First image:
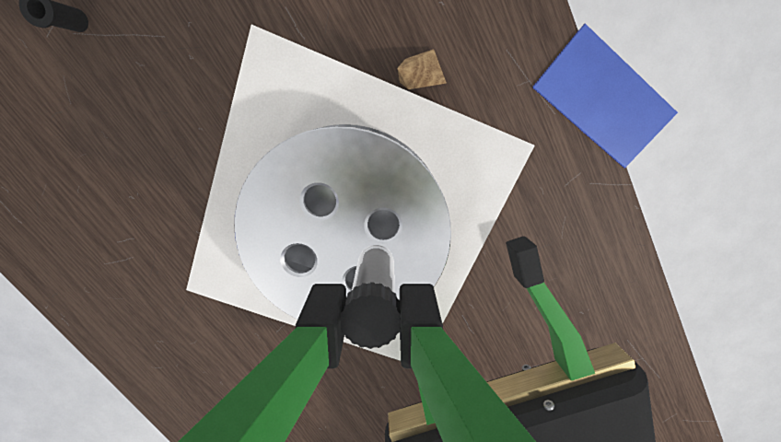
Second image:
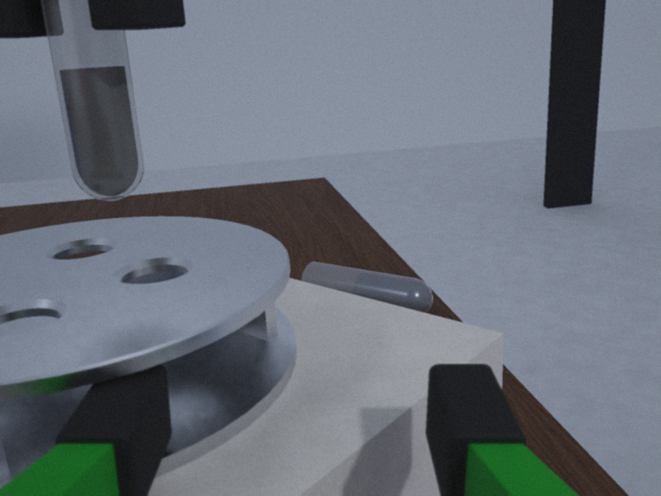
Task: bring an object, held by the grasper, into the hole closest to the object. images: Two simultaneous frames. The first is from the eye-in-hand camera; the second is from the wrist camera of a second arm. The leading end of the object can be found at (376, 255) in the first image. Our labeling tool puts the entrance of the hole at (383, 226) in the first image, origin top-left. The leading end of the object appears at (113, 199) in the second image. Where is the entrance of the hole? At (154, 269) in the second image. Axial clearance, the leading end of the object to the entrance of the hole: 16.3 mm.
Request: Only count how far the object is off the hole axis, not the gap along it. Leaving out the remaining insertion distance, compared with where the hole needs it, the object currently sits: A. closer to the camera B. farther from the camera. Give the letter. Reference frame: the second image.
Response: A
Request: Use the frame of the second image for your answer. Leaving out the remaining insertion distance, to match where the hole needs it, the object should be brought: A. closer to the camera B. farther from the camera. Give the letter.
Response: B
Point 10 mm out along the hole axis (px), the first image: (382, 234)
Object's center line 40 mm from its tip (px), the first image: (371, 315)
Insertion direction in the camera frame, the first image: [0.00, -0.31, 0.95]
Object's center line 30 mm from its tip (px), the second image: (86, 32)
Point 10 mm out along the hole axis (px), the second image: (147, 222)
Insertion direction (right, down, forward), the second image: [0.05, 0.95, 0.30]
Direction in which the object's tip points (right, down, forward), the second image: [0.05, 0.95, 0.30]
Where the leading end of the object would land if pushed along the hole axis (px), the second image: (126, 280)
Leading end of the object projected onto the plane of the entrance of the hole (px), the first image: (378, 240)
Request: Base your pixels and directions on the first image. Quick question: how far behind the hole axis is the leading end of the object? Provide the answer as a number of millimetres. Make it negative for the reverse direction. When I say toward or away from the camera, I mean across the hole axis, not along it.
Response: 6
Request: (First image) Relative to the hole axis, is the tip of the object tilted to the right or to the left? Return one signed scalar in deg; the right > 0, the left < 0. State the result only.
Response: 0
